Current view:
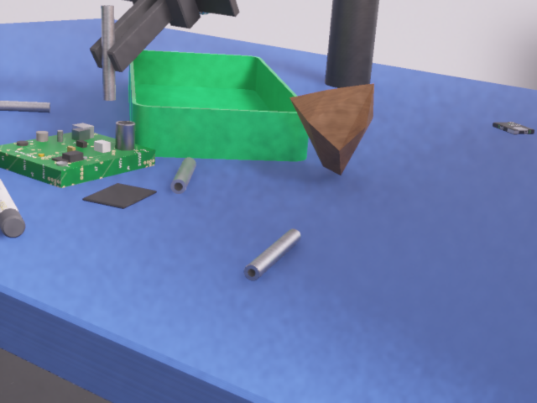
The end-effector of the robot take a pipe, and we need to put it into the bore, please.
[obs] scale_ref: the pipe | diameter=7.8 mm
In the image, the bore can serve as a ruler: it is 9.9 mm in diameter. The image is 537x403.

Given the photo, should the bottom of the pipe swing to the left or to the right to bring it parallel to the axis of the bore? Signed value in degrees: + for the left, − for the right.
2

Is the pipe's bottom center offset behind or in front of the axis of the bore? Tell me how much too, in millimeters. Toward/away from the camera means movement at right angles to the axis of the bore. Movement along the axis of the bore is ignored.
Hard to tell from this view: probably between 22 mm in front and 10 mm in front. I'd look again from closer, or from another side.

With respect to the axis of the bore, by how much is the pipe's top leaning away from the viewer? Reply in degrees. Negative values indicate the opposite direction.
3
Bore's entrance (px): [125, 122]
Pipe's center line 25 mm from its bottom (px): [108, 58]
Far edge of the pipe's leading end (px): [109, 98]
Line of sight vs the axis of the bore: 77°
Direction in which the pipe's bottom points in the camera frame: [-0.02, 0.97, 0.25]
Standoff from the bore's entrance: 17 mm
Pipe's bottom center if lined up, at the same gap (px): [126, 96]
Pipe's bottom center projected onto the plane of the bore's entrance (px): [108, 126]
